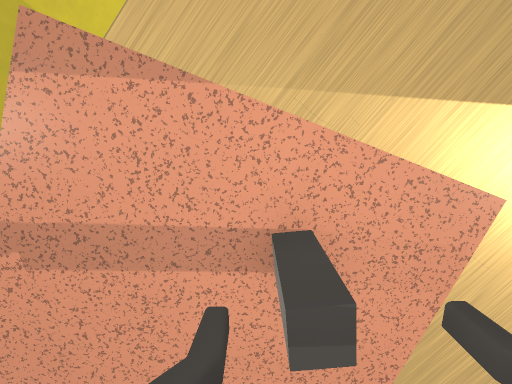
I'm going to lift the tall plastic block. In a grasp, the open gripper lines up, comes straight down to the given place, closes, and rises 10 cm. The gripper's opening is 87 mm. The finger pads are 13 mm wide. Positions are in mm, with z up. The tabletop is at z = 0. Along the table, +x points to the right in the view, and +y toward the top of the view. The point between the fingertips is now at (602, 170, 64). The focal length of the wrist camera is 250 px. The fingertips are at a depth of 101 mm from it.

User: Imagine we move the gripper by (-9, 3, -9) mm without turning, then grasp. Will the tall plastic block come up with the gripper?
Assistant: Yes.

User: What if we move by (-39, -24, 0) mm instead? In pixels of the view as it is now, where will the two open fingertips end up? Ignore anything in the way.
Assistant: (137, 369) and (342, 364)

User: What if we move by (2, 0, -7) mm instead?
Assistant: (234, 307) and (434, 303)

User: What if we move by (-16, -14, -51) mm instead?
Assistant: (211, 278) and (352, 275)

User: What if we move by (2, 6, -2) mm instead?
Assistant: (233, 303) and (445, 299)
